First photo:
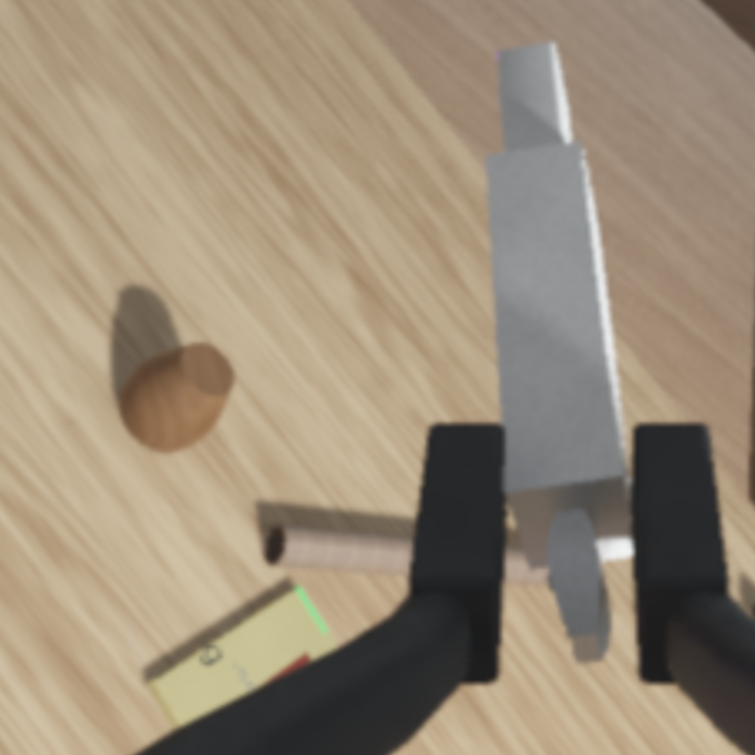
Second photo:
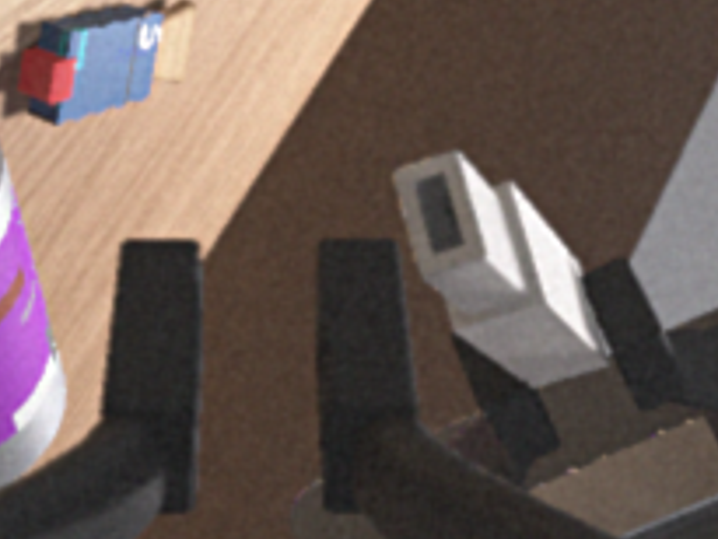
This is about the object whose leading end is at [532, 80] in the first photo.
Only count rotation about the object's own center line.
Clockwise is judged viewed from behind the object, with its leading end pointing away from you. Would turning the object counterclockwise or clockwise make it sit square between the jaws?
Clockwise
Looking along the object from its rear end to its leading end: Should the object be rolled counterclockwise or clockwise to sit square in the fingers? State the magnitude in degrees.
Clockwise, 8°
